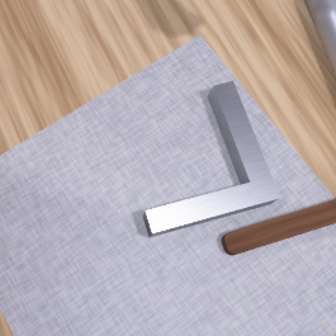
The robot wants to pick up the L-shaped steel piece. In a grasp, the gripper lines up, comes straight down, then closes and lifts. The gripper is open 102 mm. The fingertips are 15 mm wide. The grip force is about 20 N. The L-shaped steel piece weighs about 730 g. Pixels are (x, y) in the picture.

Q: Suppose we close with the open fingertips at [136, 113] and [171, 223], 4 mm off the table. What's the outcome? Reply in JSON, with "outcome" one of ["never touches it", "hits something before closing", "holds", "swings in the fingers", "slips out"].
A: {"outcome": "hits something before closing"}
